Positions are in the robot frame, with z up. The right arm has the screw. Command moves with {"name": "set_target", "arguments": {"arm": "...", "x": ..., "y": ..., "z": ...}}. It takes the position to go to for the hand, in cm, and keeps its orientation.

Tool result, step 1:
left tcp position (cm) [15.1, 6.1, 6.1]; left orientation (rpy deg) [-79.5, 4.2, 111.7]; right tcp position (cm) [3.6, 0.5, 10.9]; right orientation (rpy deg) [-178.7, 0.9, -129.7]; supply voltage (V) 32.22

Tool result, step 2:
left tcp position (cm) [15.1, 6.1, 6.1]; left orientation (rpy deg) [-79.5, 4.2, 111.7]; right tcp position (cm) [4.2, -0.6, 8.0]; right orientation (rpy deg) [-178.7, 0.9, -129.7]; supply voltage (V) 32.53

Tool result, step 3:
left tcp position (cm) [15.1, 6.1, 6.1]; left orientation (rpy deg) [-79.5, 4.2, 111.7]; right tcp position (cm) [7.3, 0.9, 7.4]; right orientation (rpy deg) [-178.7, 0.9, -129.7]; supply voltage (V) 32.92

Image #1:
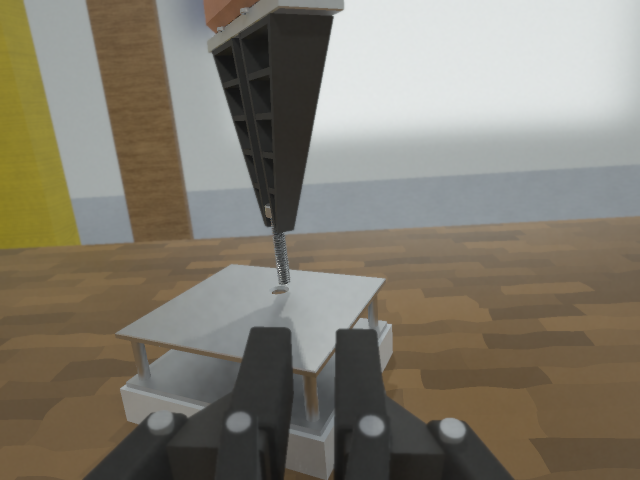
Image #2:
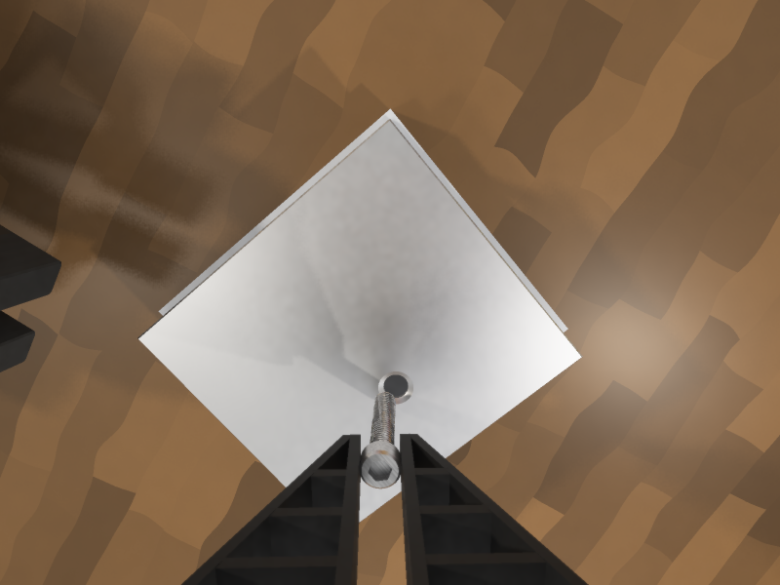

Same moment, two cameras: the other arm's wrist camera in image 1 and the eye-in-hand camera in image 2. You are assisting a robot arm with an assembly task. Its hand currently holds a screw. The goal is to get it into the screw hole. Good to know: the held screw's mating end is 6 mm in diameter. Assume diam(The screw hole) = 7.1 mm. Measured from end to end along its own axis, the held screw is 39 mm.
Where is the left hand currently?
[15.1, 6.1, 6.1]
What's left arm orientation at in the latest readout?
[-79.5, 4.2, 111.7]
